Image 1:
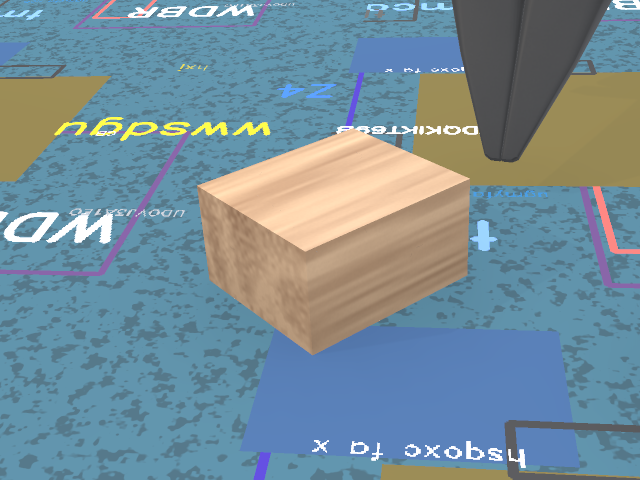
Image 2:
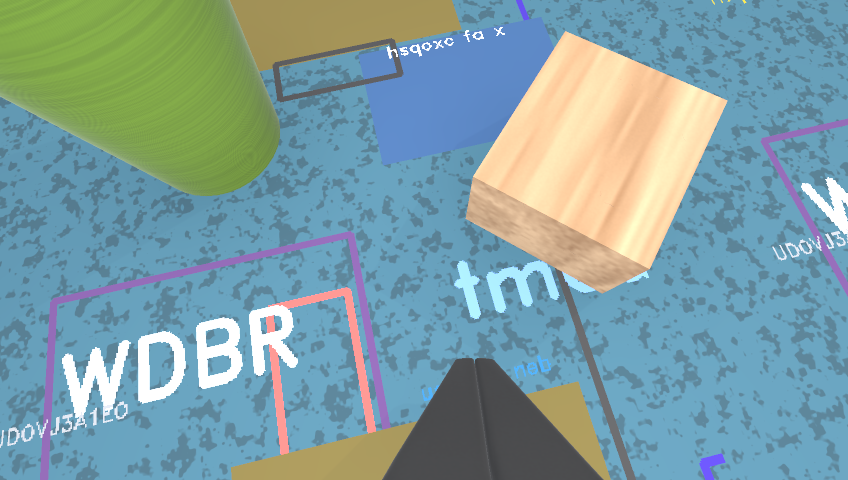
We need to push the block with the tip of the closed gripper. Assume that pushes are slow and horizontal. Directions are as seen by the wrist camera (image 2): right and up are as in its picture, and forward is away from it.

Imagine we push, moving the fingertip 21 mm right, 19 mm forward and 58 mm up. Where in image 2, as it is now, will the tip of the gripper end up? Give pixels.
(533, 161)

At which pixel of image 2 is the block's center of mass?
(584, 165)

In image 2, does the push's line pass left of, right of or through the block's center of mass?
Left of it

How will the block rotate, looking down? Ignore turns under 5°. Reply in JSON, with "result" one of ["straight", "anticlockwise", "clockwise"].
{"result": "clockwise"}

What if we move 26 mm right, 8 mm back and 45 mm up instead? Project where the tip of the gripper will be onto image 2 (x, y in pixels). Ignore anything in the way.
(581, 196)

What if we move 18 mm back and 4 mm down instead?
(483, 404)
